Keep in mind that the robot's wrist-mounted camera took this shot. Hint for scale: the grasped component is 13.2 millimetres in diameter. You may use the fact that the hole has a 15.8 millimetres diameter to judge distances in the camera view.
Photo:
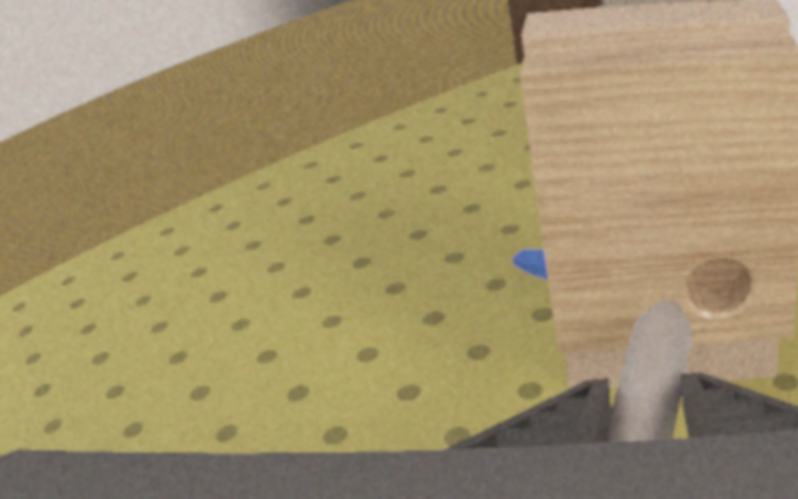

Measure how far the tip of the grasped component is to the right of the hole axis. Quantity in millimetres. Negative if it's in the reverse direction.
-13
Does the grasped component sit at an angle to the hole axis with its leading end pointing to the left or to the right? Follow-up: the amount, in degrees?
right, 11 degrees
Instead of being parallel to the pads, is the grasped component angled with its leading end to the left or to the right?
right
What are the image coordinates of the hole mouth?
(719, 289)
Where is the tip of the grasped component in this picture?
(667, 311)
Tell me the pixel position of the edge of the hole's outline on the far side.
(723, 315)
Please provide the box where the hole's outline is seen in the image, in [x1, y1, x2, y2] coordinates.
[687, 261, 751, 315]
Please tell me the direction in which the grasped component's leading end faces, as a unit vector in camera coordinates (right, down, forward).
[0.22, -0.58, 0.78]
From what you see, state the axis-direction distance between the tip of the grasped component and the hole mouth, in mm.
8 mm
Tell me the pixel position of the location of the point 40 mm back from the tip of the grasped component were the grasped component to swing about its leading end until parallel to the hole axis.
(680, 434)
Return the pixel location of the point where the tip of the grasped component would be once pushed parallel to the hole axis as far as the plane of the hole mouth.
(665, 291)
